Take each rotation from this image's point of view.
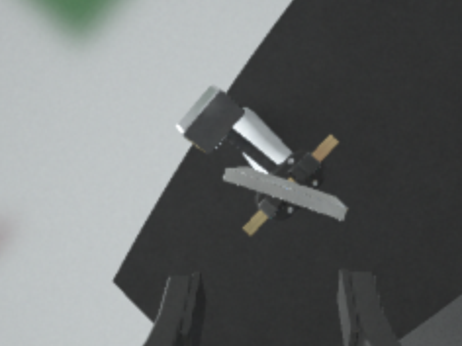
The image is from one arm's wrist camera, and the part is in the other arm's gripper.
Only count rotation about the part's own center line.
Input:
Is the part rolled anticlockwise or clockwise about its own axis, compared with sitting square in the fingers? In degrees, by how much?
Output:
Anticlockwise, 24°
